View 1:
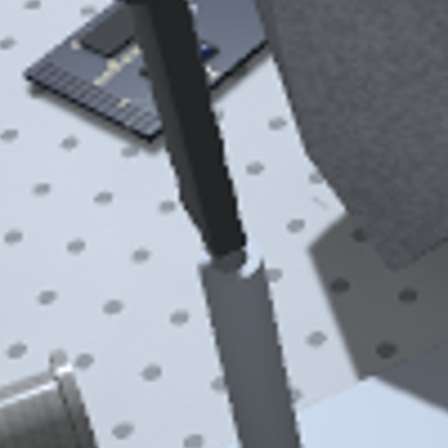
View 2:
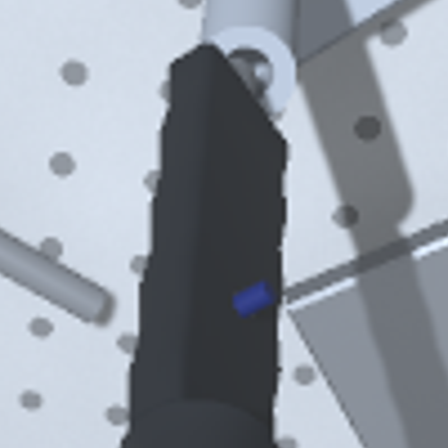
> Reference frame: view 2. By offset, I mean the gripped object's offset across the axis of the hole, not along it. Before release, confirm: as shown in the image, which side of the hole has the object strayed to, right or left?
Left
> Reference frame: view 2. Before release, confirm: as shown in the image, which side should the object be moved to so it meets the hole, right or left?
Right
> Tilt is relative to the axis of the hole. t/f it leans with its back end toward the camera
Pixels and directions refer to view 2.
false
